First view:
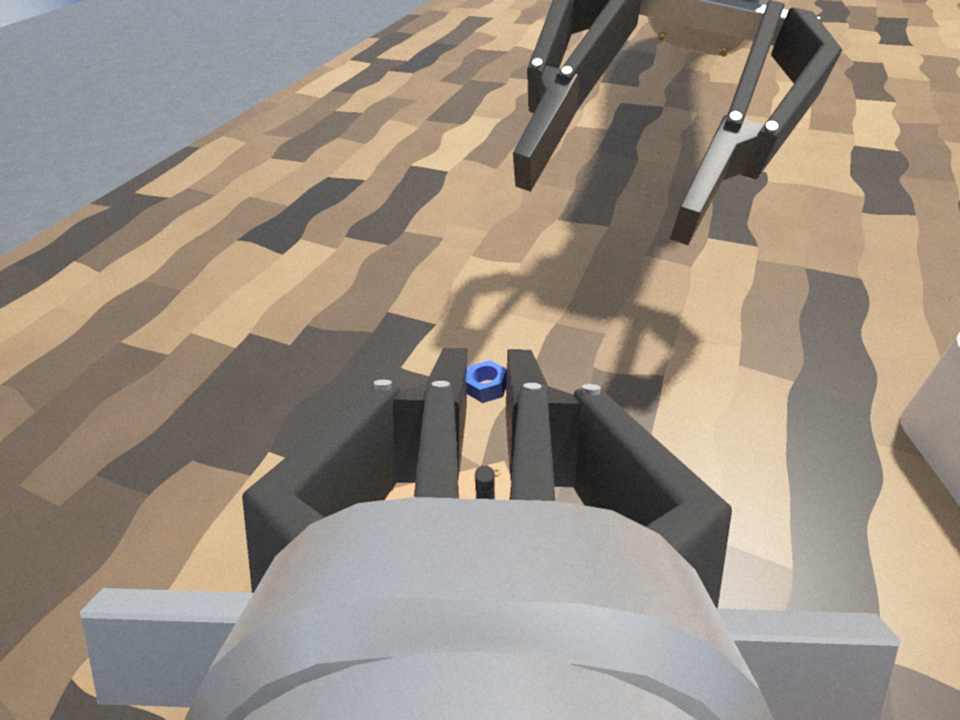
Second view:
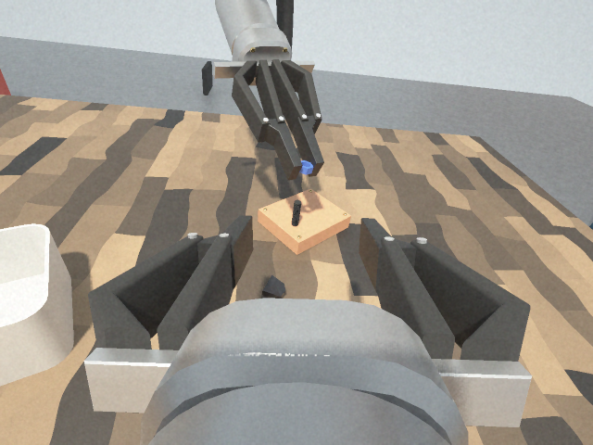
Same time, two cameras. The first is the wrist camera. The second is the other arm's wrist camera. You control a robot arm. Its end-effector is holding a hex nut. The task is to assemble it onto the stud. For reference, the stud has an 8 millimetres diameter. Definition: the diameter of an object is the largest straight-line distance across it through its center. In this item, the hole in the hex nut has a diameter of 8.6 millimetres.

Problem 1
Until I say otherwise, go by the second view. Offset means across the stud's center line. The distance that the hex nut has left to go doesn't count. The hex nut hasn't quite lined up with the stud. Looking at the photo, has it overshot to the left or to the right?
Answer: It has overshot to the right.
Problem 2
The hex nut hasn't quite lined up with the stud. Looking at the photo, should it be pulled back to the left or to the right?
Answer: It should be pulled back to the left.
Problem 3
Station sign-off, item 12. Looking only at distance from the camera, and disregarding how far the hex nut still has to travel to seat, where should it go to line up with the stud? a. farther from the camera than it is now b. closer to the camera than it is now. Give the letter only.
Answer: a
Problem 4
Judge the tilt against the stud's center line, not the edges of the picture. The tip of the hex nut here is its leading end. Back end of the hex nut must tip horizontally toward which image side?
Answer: Left
